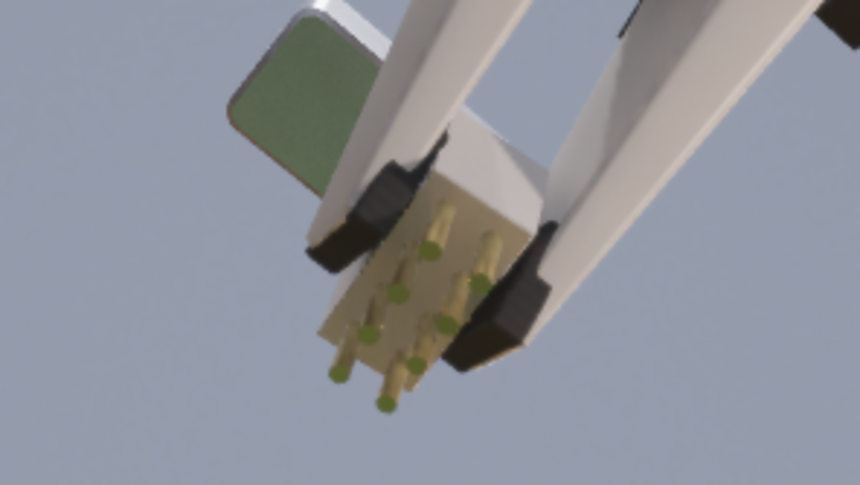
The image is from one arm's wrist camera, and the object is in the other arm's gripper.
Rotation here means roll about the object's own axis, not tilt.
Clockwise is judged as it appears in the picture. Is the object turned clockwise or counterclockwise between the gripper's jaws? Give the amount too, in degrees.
5° counterclockwise
